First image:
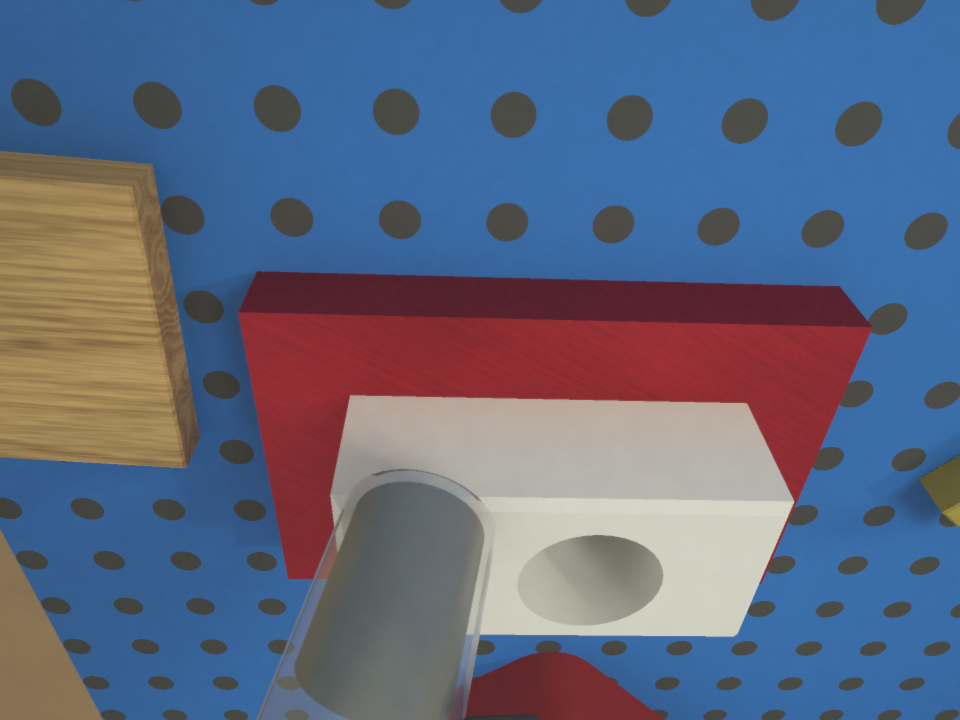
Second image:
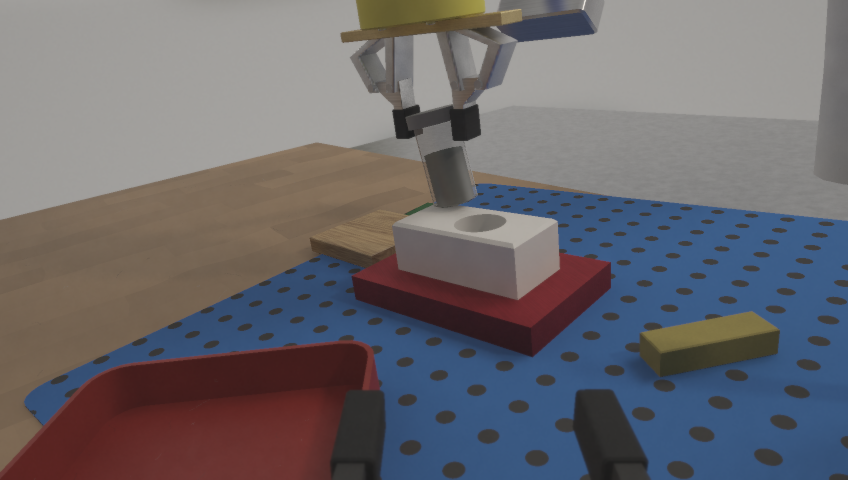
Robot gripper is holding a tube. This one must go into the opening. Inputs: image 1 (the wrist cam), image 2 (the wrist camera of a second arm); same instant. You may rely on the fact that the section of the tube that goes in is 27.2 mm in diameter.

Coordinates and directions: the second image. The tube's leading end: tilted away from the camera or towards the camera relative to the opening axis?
Towards
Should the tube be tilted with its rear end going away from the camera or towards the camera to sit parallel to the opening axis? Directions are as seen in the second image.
Towards
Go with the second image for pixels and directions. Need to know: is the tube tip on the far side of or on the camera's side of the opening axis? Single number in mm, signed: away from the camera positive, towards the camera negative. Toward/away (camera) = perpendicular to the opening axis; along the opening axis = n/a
36.3
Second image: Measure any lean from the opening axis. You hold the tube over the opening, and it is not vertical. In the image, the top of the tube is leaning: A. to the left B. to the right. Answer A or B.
A
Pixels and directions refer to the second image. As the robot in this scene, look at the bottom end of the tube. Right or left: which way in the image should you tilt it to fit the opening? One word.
left
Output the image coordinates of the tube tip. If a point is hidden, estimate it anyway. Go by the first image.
x=421, y=520
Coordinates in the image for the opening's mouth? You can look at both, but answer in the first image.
x=590, y=583
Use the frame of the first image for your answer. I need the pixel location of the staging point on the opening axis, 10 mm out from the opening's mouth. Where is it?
x=597, y=628
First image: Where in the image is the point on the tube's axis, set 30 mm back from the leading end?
x=374, y=681
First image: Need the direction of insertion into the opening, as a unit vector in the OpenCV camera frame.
[-0.02, -0.60, 0.80]
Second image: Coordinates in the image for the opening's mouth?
x=480, y=222
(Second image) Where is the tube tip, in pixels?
x=455, y=201
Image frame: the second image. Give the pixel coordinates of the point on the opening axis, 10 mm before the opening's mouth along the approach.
x=478, y=205
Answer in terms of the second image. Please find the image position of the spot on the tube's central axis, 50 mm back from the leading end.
x=434, y=119
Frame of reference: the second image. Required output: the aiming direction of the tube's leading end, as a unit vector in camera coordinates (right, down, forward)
[0.26, 0.94, 0.24]
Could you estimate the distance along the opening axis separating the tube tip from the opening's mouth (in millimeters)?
2.3 mm
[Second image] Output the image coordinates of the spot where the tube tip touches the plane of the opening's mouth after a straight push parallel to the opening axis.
x=456, y=204
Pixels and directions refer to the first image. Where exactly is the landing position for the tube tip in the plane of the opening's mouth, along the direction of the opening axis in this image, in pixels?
x=421, y=510
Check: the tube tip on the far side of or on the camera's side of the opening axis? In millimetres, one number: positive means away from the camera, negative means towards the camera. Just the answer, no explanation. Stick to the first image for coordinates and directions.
-23.4
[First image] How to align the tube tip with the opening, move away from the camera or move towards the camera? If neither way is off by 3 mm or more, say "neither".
Away
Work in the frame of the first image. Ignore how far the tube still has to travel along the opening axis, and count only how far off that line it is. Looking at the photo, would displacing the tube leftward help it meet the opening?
No
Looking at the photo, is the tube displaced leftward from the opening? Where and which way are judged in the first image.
Yes
